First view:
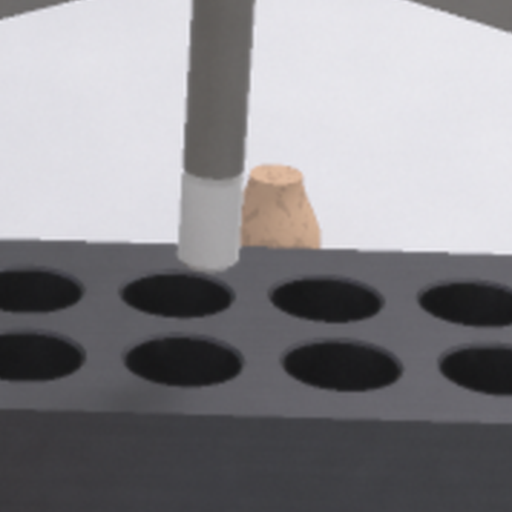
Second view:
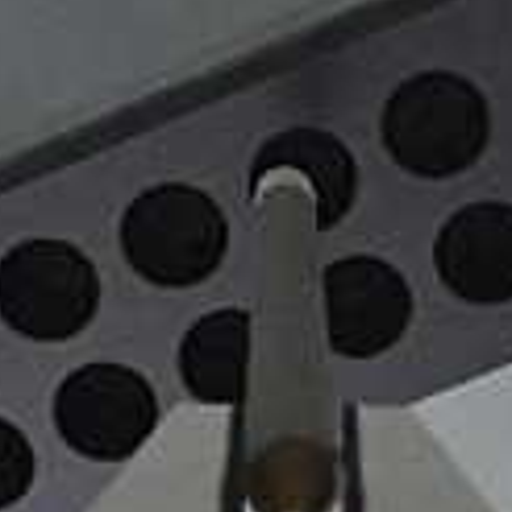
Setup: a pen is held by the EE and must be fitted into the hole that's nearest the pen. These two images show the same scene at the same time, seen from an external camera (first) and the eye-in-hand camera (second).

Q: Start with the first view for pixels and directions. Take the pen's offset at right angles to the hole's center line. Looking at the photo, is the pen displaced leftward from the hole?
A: No
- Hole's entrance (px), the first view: (183, 359)
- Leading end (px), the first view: (207, 263)
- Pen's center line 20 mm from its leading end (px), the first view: (217, 109)
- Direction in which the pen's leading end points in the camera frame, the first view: [-0.05, 0.94, 0.33]
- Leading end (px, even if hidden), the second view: (284, 194)
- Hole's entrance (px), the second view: (303, 181)
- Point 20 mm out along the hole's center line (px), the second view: (306, 209)
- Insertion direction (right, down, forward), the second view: [-0.01, -0.31, 0.95]
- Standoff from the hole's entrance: 1.38 cm
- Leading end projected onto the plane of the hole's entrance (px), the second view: (284, 175)
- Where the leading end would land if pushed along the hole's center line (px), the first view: (201, 366)
